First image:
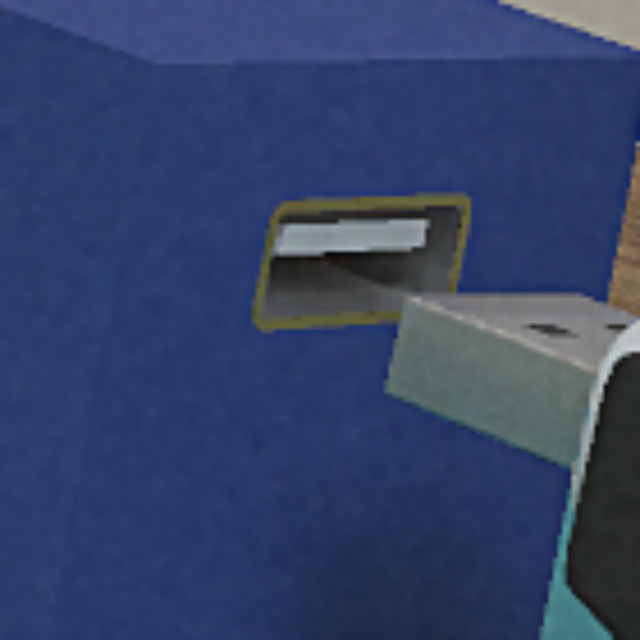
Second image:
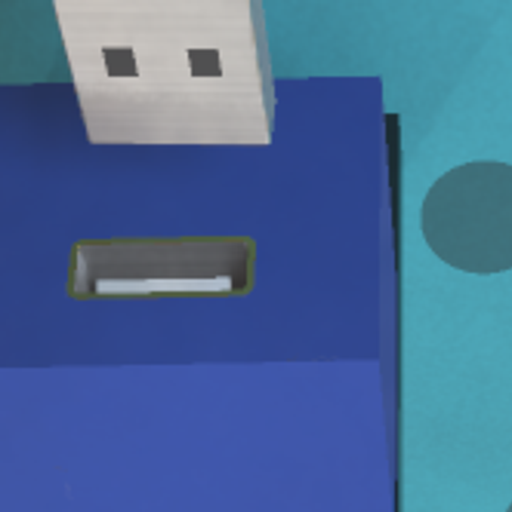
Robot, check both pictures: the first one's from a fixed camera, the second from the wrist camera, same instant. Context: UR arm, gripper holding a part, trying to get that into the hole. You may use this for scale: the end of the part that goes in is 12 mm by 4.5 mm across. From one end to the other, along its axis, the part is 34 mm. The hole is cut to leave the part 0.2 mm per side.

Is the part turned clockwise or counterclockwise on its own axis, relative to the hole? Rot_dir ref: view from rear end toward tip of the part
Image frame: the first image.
Clockwise

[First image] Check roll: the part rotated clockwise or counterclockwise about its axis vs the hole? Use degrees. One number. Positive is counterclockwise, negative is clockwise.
-3

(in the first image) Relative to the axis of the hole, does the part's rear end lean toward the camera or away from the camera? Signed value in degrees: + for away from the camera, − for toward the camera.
0

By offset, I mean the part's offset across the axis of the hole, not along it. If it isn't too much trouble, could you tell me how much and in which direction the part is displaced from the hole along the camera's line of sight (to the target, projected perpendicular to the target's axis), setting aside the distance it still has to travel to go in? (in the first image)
3.2 mm toward the camera

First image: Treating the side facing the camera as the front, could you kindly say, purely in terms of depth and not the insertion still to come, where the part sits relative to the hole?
In front of it

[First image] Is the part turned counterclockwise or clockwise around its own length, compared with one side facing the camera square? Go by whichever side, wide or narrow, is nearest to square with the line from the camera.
Counterclockwise

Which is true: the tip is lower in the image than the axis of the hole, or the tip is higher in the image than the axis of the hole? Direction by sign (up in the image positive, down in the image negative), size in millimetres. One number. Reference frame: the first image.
-1.5

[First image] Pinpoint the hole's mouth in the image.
x=363, y=260

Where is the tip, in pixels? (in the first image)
x=482, y=343

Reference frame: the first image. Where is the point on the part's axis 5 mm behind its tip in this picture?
x=567, y=376

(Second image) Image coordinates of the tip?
x=183, y=123

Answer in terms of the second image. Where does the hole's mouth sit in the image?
x=161, y=267

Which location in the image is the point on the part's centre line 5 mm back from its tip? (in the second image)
x=168, y=48

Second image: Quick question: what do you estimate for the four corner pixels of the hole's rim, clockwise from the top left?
x=78, y=245, x=248, y=241, x=246, y=290, x=73, y=294

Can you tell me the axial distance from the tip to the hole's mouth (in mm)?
10.6 mm

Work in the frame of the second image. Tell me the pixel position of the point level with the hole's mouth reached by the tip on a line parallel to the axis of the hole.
x=210, y=261

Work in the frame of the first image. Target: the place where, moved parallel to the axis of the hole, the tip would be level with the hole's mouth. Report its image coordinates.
x=308, y=275
